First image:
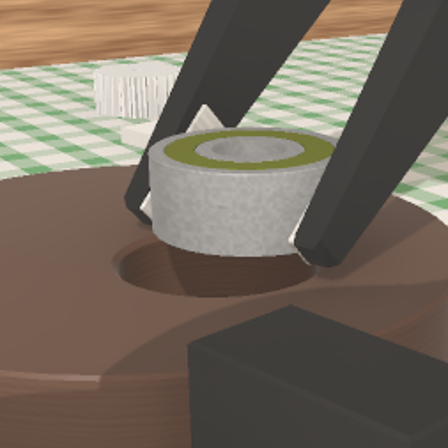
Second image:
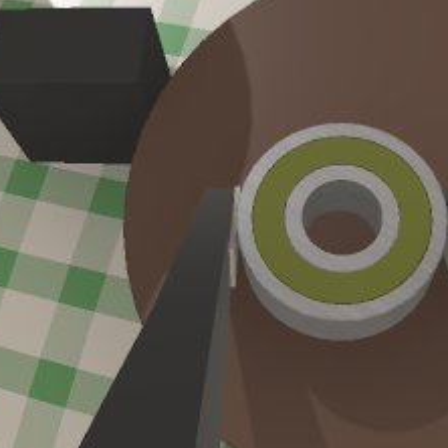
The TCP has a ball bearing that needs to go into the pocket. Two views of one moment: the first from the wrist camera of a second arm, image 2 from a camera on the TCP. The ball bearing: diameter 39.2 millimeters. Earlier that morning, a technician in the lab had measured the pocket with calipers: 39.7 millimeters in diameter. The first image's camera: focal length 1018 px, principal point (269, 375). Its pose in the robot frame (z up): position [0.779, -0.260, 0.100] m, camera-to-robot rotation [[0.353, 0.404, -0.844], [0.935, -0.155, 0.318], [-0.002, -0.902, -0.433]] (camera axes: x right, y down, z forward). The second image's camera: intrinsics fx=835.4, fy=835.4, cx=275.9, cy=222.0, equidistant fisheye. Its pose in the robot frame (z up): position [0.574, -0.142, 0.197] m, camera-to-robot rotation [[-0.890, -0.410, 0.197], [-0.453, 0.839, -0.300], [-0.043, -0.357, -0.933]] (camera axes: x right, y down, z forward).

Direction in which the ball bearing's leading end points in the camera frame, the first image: [0.00, 0.90, 0.44]
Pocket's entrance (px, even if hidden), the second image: (339, 212)
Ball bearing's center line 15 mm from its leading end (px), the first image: (249, 149)
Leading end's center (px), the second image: (339, 244)

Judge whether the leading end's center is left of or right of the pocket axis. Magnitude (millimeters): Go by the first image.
Right, 6 mm

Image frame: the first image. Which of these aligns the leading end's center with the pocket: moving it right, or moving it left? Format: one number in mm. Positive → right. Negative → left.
-6

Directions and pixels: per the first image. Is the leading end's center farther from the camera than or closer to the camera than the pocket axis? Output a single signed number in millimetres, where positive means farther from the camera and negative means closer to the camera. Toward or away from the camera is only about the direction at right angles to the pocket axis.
+6

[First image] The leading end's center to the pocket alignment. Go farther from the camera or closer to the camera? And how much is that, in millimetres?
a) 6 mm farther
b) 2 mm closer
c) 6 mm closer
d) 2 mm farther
c

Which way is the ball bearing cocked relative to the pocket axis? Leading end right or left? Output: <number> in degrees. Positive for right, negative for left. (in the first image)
0
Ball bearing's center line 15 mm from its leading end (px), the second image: (342, 217)
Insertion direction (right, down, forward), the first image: [0.00, 0.90, 0.43]
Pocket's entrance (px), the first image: (218, 258)
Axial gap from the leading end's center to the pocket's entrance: 5 mm
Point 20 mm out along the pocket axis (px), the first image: (216, 157)
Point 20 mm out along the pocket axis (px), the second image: (342, 172)
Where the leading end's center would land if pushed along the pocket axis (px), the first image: (250, 248)
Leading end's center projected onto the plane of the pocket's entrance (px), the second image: (339, 252)
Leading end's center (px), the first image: (250, 224)
